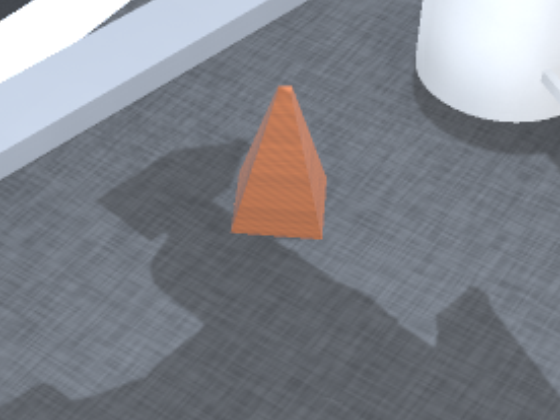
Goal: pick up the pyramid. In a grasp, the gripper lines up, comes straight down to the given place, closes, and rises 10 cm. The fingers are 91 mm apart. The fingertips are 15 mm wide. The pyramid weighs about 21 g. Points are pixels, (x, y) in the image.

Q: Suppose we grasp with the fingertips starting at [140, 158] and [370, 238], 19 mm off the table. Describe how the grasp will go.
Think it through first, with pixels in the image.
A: Way in: clear.
The fingers overlap it by 8 mm from their tips.
They meet a corner or a slope.
That's too steep for friction to hold.
Answer: It slips out as the fingers close.
